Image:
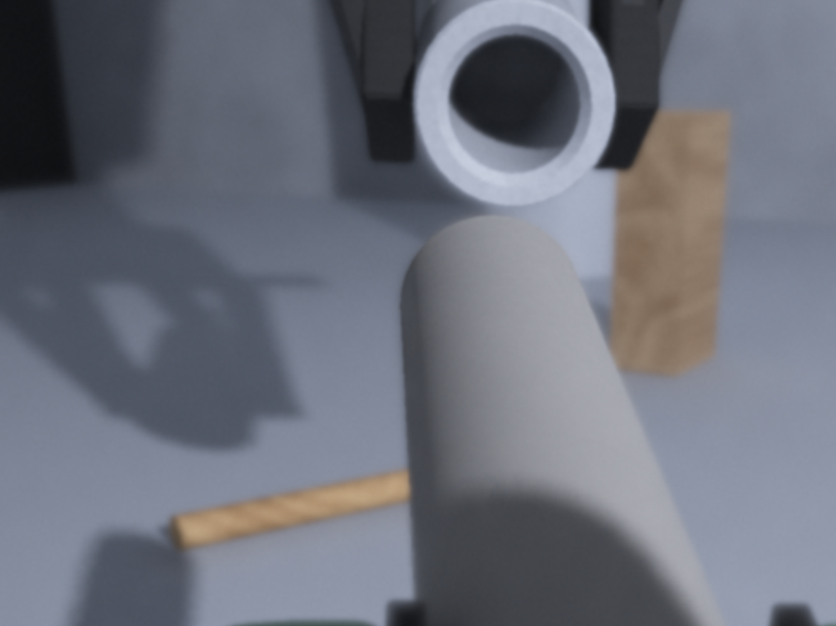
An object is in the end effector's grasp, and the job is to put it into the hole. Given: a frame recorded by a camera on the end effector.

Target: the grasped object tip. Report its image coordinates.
[491, 306]

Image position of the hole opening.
[514, 108]

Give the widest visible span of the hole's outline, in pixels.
140

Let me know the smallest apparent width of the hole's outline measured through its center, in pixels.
133

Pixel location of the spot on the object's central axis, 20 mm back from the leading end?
[517, 422]

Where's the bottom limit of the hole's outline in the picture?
[515, 176]

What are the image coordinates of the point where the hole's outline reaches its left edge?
[448, 109]

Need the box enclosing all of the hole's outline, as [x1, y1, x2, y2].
[448, 36, 581, 176]

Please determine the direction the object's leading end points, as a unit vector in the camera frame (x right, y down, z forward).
[-0.11, -0.54, 0.83]

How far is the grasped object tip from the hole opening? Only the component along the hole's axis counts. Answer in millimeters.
Can't tell exactly from nearly end-on: roughly 40 to 55 mm. A look from the side would settle it.

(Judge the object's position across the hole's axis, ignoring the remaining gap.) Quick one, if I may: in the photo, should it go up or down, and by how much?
Up, 4 mm

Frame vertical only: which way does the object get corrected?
Toward the top

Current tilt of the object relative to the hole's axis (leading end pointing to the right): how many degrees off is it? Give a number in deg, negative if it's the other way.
-2

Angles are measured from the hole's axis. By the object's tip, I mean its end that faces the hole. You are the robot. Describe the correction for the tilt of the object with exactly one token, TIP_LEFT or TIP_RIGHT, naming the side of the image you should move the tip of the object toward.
TIP_RIGHT
